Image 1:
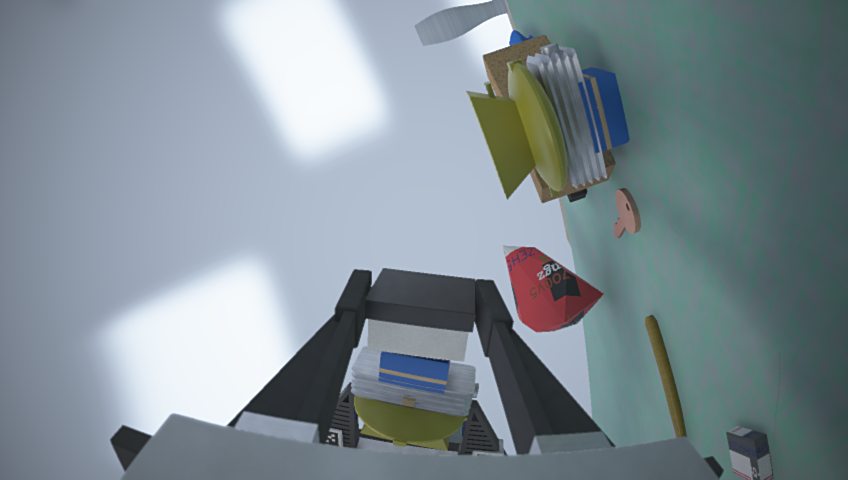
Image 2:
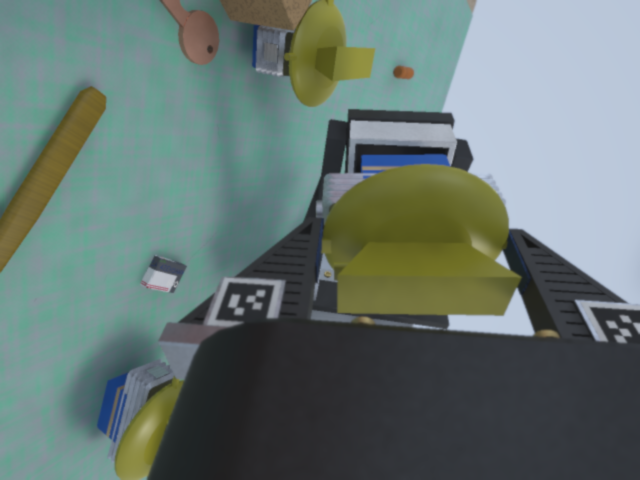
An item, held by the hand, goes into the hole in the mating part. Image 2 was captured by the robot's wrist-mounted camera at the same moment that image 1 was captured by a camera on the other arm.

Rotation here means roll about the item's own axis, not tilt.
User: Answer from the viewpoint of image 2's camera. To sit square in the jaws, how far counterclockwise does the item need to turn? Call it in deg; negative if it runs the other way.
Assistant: -2
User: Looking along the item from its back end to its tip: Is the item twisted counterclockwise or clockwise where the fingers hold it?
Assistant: Counterclockwise
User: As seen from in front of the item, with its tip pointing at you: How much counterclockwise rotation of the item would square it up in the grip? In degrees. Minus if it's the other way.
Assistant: 2
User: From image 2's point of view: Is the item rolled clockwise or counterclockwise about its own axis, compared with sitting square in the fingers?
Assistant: Counterclockwise
